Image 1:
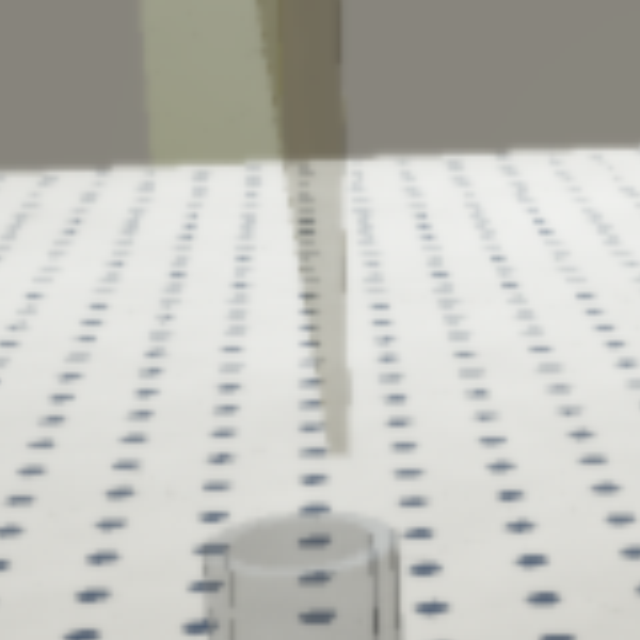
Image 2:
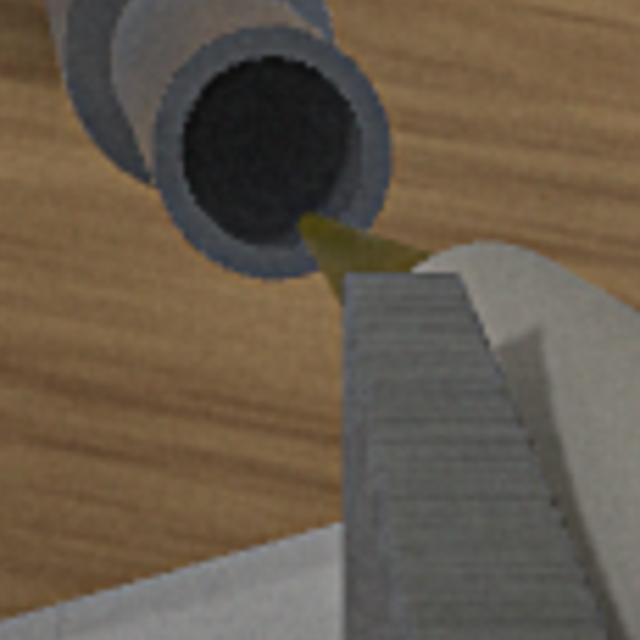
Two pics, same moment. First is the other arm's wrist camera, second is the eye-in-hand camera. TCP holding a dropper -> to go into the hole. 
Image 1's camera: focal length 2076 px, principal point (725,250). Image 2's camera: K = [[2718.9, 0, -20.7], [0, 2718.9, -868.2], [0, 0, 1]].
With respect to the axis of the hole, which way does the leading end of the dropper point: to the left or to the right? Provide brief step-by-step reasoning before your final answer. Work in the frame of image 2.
Leading end at (311,227)
50 mm back along its center line: (510,395)
If it were straight, that would be at (465,446)
The difference has a component of 47.3 px to the right
At about 25.88 px/mm, that's 47.3 / 25.88 = 1.8 mm
Its tail end leans asin(1.8 / 50) = 2° that way, so its leading end points to the left
Answer: left
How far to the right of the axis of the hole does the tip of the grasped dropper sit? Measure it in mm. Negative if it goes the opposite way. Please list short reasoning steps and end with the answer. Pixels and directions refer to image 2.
Leading end at (311,227), hole at (272,151)
Gap along the axis ≈ 6.1 mm
Pushed straight in, it lands at (299,209)
Its miss has a component of 25.5 px to the right
Scale that way ≈ 17.01 px/mm
Offset = 25.5 / 17.01 = 1.5 mm
Answer: 1.5
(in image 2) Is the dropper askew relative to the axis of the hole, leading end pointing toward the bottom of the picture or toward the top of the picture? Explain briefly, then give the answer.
Leading end at (311,227)
50 mm back along its center line: (510,395)
If it were straight, that would be at (465,446)
The difference has a component of 50.5 px toward the top of the picture
At about 27.99 px/mm, that's 50.5 / 27.99 = 1.8 mm
Its tail end leans asin(1.8 / 50) = 2° that way, so its leading end points toward the bottom of the picture
Answer: down
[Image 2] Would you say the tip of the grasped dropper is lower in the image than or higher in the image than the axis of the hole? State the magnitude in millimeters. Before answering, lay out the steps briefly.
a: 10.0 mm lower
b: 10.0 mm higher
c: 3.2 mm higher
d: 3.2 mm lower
Leading end at (311,227), hole at (272,151)
Gap along the axis ≈ 6.1 mm
Pushed straight in, it lands at (299,209)
Its miss has a component of 58.0 px toward the bottom of the picture
Scale that way ≈ 18.05 px/mm
Offset = 58.0 / 18.05 = 3.2 mm
Answer: d
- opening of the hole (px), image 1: (300,542)
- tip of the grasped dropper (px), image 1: (339,454)
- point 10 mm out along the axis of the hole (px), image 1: (293,412)
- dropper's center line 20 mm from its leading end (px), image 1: (315,189)
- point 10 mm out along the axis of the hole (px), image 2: (291,177)
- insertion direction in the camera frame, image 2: [0.00, 0.22, 0.97]
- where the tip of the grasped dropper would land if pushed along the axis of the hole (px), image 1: (343,531)
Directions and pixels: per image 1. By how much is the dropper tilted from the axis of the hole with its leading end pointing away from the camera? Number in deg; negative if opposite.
-2
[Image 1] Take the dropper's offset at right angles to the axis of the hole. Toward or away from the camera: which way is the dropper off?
Away from the camera
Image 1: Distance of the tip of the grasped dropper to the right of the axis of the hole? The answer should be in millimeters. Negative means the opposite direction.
3.1
